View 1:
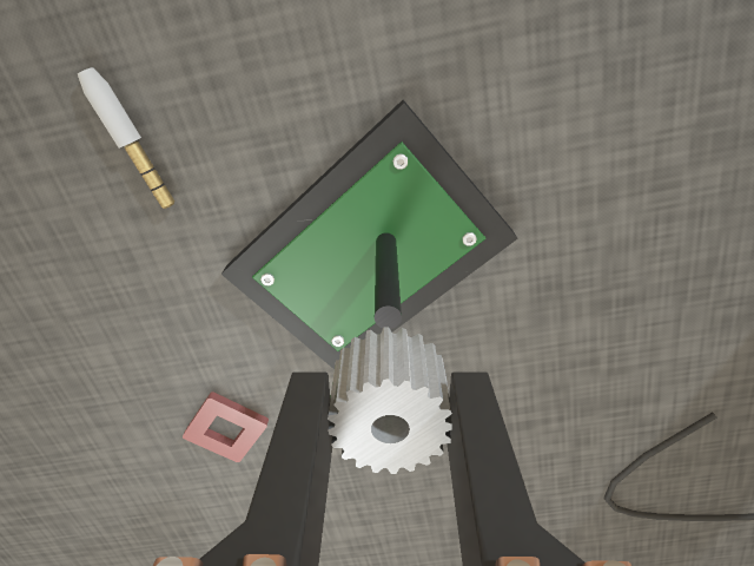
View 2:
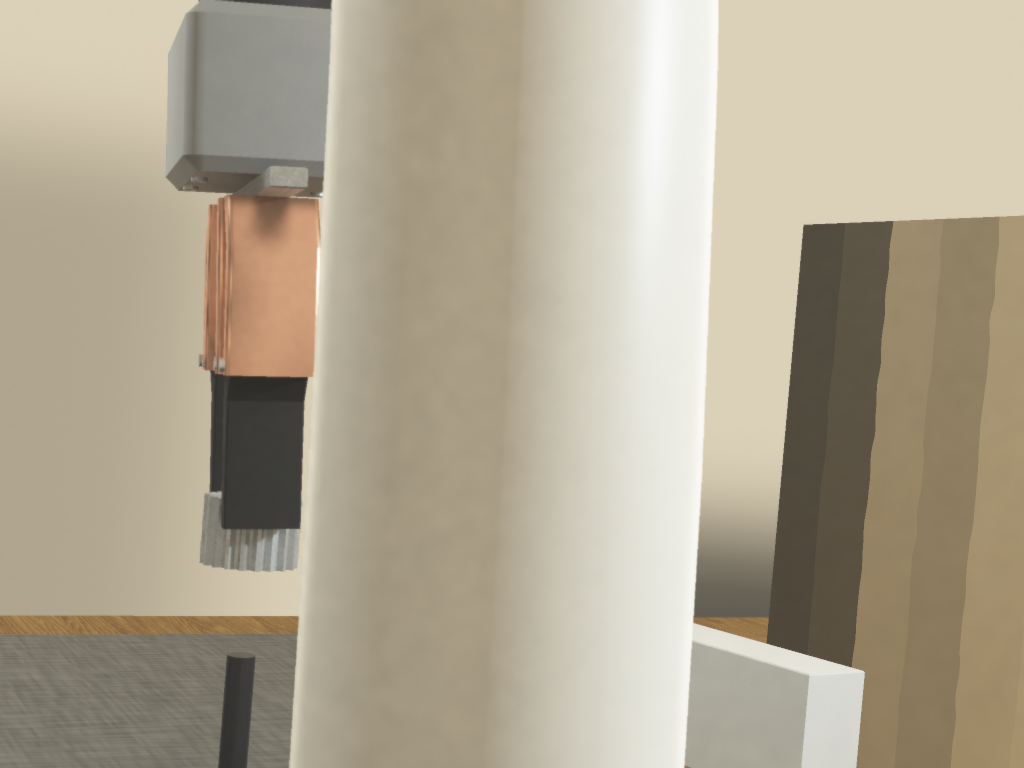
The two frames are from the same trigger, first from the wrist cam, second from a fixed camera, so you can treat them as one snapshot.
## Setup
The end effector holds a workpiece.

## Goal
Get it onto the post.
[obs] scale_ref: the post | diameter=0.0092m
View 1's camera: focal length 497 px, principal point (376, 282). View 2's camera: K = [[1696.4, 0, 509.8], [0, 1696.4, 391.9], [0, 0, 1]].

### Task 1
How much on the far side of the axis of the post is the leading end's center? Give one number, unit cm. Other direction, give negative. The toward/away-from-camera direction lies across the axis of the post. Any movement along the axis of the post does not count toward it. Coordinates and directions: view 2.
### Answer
0.00
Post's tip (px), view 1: (387, 317)
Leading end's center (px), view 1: (389, 373)
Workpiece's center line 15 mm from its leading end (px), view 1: (390, 410)
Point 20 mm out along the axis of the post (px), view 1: (388, 353)
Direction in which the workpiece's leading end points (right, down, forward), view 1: [0.01, -0.48, 0.88]
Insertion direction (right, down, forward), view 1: [0.01, -0.48, 0.88]
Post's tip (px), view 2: (241, 654)
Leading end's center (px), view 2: (248, 564)
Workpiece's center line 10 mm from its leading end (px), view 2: (250, 533)
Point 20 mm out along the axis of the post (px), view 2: (246, 593)
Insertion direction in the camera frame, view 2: [-0.08, 1.00, 0.03]
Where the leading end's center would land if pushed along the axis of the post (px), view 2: (241, 654)
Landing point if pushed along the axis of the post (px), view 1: (388, 317)

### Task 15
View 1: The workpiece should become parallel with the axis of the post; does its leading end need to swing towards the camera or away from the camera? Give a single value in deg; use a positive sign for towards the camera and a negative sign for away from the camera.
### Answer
0

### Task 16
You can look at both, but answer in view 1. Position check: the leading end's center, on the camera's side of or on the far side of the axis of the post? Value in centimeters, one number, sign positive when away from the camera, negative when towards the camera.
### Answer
0.00
